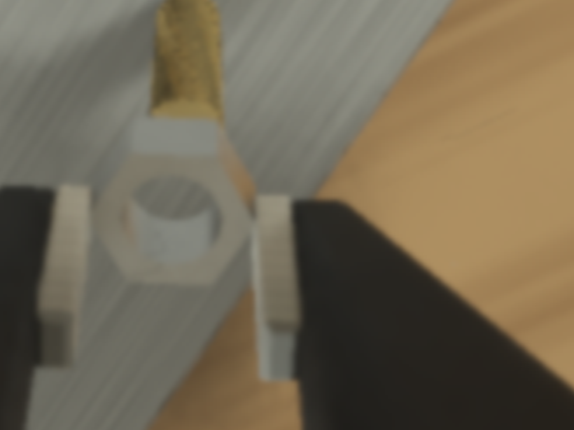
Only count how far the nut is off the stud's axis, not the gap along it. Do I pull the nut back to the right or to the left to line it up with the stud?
right

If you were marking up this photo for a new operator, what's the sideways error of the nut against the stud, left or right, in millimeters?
Left, 1 mm

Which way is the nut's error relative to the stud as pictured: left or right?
Left

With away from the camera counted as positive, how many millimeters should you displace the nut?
2 mm

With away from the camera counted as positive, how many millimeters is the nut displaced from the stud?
-2 mm

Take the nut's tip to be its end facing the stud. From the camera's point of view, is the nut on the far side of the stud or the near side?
The near side
